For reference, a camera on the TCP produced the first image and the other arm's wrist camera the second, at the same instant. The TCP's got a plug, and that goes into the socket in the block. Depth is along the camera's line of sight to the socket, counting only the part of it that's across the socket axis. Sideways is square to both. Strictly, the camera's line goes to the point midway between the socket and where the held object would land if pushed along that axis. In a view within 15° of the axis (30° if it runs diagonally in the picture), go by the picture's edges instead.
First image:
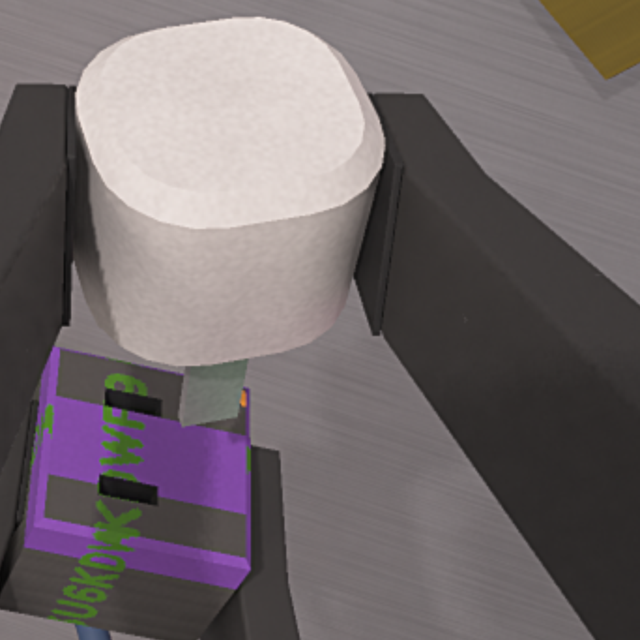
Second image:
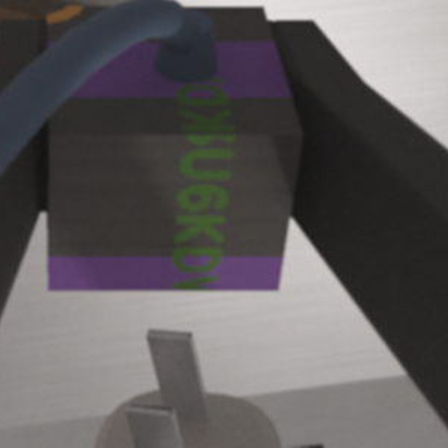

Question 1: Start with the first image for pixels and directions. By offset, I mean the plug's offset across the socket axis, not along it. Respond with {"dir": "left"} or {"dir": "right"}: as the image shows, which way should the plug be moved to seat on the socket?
{"dir": "left"}
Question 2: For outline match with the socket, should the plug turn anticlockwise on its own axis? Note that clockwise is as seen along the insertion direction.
no
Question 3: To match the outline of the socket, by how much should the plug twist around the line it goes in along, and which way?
Clockwise, 17°.
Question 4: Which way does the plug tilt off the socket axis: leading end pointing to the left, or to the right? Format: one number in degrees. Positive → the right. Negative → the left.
12
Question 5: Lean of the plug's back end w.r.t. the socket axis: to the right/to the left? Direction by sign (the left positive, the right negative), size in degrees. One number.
12
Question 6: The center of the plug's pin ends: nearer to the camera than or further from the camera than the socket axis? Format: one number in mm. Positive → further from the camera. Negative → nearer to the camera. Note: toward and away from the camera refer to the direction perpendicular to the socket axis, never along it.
-3
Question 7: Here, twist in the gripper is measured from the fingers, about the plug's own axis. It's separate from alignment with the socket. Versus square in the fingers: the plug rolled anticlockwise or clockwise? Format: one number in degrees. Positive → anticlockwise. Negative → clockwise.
14
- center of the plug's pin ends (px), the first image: x=191, y=371
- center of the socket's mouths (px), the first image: x=130, y=445
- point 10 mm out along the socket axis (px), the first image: x=153, y=403
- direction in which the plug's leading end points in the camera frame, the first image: [0.00, 0.67, 0.74]
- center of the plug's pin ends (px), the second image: x=159, y=368
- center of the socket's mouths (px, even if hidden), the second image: x=172, y=221
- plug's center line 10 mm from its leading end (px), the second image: x=170, y=416
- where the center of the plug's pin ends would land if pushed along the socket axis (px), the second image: x=169, y=240
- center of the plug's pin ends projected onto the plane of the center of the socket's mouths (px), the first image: x=134, y=471
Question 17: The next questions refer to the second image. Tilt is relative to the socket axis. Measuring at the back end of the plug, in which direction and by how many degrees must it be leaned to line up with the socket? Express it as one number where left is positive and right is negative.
+13°
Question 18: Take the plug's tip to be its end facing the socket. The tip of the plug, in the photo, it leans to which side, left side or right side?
left
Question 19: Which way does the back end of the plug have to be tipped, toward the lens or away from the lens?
Toward the lens
